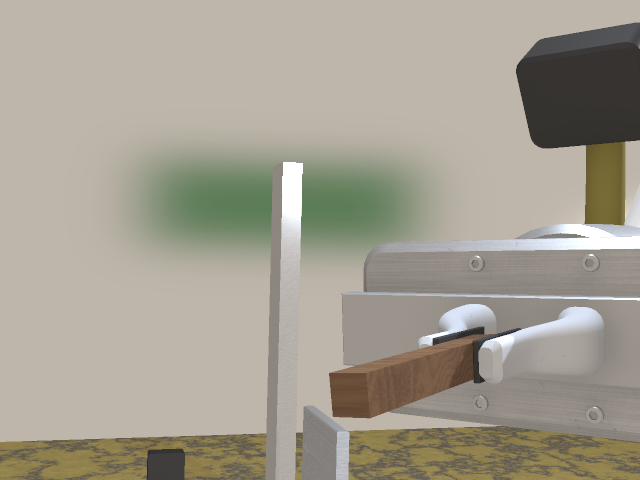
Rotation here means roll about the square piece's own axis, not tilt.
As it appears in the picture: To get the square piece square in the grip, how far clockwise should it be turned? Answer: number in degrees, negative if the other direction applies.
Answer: 4.3
